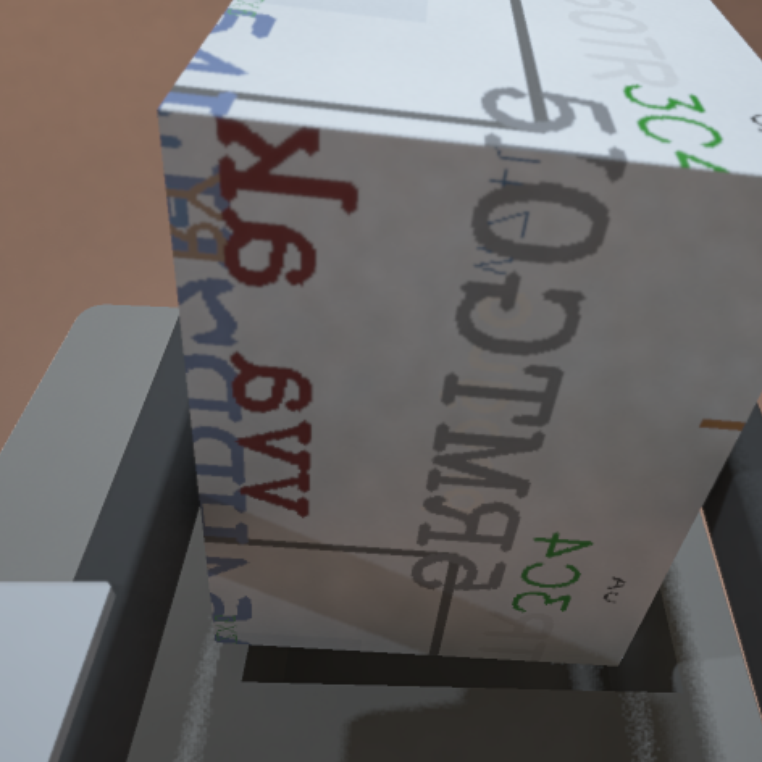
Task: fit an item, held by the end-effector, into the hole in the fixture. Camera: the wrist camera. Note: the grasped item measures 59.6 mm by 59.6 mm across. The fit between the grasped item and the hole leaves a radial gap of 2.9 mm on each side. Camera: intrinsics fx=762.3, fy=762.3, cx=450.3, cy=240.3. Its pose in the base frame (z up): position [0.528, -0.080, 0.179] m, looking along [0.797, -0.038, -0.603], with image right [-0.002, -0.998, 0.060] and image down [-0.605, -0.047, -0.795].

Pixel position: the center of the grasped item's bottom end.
[425, 484]

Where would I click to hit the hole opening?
[462, 494]

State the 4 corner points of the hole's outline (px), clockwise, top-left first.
[307, 356], [610, 368], [684, 693], [241, 682]

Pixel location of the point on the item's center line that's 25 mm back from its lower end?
[441, 387]

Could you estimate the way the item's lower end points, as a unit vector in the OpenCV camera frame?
[-0.12, 0.80, 0.58]

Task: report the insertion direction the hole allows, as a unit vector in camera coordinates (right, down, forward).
[-0.06, 0.80, 0.60]

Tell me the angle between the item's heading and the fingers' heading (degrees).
93°

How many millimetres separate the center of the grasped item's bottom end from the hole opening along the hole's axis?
2.8 mm

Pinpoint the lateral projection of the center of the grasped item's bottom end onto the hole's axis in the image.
[463, 485]

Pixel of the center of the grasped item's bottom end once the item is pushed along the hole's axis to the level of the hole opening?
[424, 493]

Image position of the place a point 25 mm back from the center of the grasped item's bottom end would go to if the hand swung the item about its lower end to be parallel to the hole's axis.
[431, 389]

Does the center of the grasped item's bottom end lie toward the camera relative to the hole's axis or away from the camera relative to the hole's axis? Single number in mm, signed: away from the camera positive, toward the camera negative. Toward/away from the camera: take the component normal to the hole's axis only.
-0.6

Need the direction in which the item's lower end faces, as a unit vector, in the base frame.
[-0.02, 0.06, -1.00]

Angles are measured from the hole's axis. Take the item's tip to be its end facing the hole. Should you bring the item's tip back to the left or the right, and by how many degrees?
The right, 4°

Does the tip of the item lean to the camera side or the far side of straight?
It leans to the camera side, by 2°.

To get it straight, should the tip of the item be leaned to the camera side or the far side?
Lean it 2° to the far side.

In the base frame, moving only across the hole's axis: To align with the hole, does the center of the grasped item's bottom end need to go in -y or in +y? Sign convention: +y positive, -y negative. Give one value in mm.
-6.8

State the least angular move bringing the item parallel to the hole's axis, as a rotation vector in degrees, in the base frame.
[-4, -1, 0]

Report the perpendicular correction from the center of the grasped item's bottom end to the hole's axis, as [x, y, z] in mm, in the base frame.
[0.1, -6.8, 0.0]

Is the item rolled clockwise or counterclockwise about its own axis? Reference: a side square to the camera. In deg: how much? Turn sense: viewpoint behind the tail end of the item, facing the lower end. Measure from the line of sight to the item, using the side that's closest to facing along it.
counterclockwise, 7°

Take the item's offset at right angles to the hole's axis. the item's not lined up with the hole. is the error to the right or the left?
to the left

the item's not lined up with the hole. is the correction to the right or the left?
to the right

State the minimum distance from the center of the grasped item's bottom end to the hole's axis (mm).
6.8 mm
